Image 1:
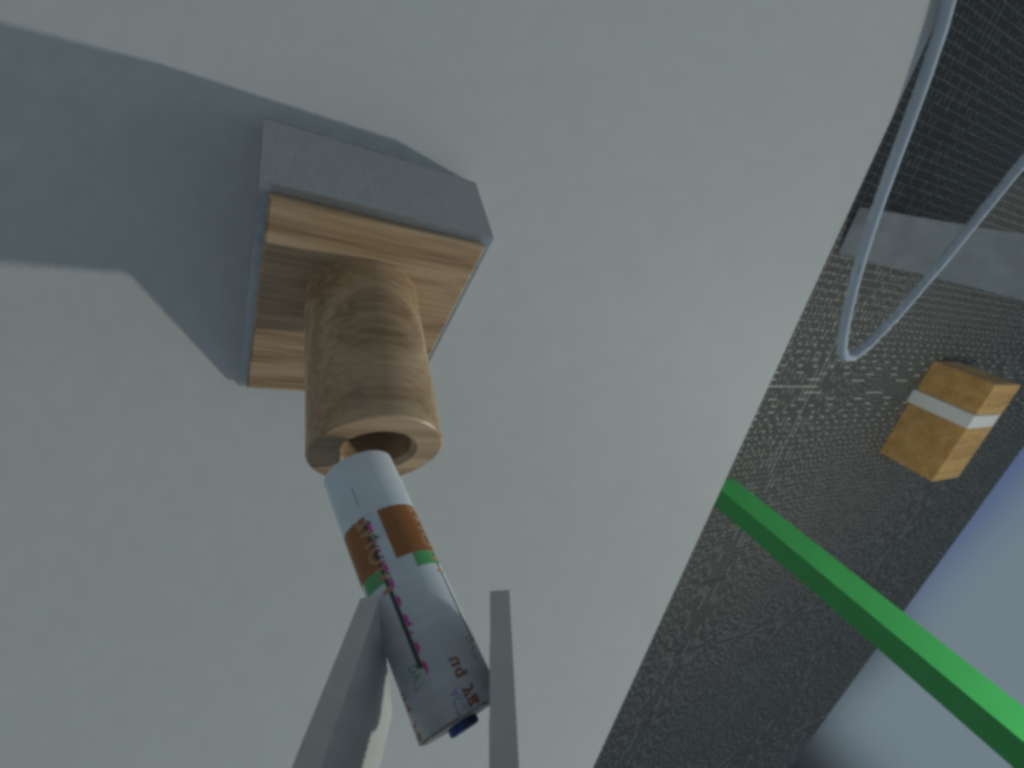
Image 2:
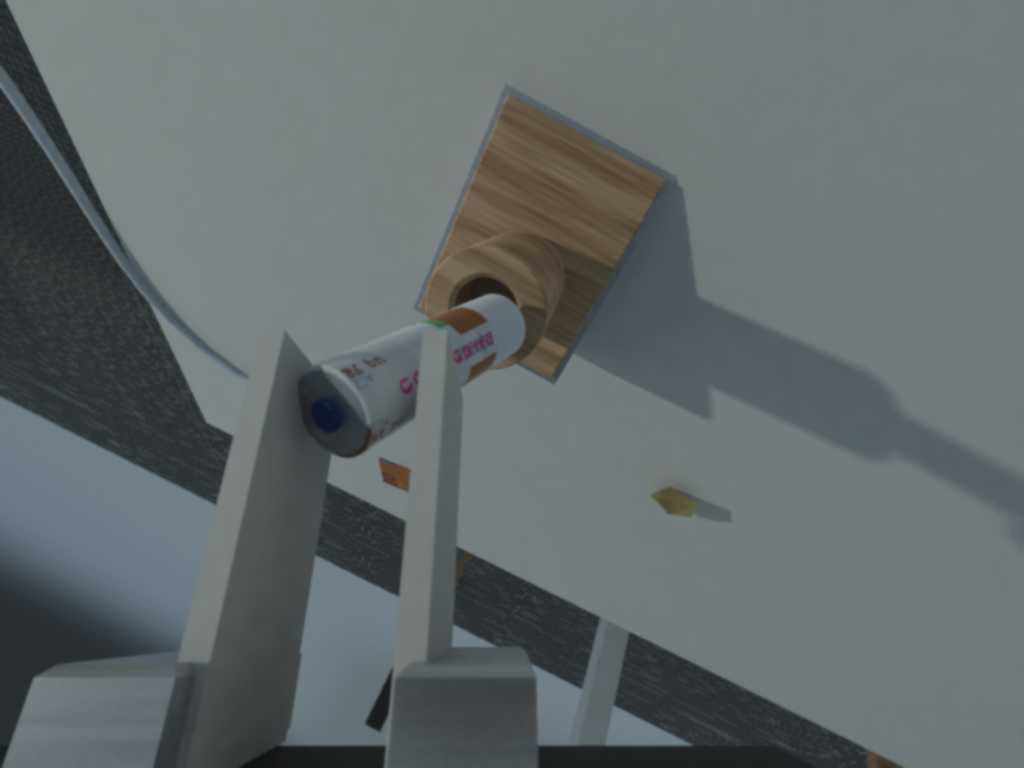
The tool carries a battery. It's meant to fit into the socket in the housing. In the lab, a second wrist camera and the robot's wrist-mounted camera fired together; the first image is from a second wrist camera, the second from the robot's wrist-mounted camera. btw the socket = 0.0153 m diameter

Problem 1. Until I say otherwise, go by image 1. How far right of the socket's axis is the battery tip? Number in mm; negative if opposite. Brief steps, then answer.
Tip at (357, 470), socket at (376, 452)
Gap along the axis ≈ 4.4 mm
Pushed straight in, it lands at (356, 451)
Its miss has a component of 20.2 px left
Scale that way ≈ 4.81 px/mm
Offset = 20.2 / 4.81 = 4.2 mm
Answer: -4.2
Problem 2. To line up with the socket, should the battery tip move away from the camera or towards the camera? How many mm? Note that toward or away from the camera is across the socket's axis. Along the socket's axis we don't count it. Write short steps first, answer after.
Image 1: tip at (357, 470), socket at (376, 452)
Image 2: tip at (497, 325), socket at (484, 311)
Let g be the gap along the axis, d the offset away from image 1's camera, and s the offset to the right in image 1
s ≈ -4.2 mm
In image 1 it looks 3.2 mm out along the axis: 0.88 g + 0.47 d + 0.01 s = 3.2
In image 2 it looks 0.2 mm out along the axis: 0.32 g - 0.78 d + 0.53 s = 0.2
Solving: g = 4.4 mm, d = -1.3 mm
Answer: away, 1.3 mm
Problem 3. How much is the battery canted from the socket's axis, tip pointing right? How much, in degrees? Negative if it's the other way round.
-15
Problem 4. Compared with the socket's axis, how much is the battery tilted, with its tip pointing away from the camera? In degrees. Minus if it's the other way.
+4
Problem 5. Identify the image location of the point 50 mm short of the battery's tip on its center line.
(461, 721)
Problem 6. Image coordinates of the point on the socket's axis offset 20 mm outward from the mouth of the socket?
(385, 541)
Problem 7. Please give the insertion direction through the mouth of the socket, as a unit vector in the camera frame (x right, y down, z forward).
[-0.23, -0.81, 0.54]
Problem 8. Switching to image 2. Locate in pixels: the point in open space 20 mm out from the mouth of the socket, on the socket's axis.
(460, 334)
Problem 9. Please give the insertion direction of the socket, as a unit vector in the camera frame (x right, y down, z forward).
[0.18, -0.36, 0.91]
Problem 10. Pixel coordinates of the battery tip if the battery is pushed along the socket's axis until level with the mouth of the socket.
(501, 320)
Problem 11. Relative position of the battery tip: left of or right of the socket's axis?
right
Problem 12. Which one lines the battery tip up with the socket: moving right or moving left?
left
